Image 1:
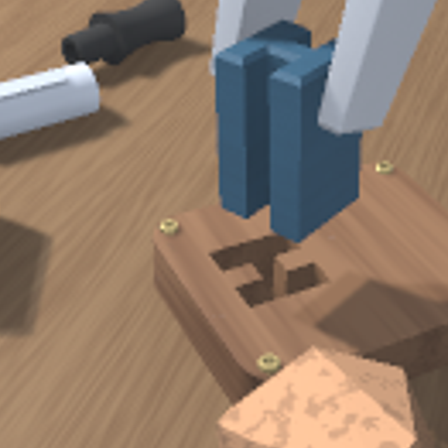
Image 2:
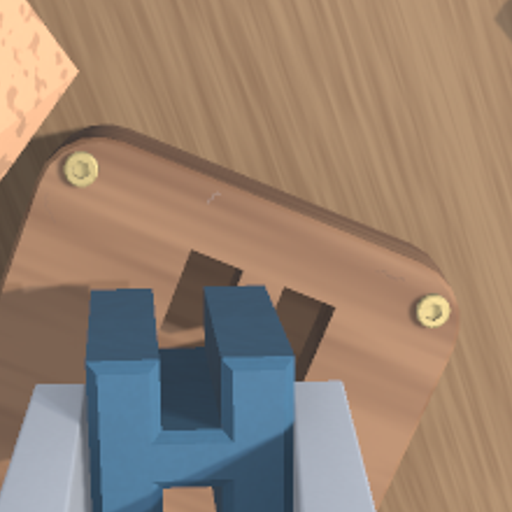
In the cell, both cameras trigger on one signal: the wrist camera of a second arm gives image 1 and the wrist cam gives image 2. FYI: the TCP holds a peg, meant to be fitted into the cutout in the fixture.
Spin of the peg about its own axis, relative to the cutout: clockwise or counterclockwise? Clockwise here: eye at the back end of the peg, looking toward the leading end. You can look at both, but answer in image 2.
Counterclockwise
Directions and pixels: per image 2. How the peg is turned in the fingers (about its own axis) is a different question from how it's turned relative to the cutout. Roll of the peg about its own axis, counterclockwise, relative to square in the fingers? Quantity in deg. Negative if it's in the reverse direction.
0
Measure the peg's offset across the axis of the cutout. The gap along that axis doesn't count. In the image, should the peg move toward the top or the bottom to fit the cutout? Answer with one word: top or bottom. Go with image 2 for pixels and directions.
bottom
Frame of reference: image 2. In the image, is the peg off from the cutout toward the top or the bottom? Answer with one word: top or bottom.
top
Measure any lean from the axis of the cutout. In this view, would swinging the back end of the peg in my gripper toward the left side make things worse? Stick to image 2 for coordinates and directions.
No
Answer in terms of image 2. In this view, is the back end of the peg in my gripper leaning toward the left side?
No
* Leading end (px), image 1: (289, 206)
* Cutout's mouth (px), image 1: (269, 266)
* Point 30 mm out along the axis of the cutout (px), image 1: (275, 166)
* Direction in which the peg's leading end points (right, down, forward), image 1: [0.00, 0.84, 0.55]
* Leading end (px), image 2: (179, 370)
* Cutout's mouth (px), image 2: (234, 349)
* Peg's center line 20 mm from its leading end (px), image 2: (185, 412)
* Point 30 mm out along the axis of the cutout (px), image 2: (235, 408)
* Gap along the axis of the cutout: 23.9 mm
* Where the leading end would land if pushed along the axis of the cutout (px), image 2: (184, 326)
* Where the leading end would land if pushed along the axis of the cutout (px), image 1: (283, 286)
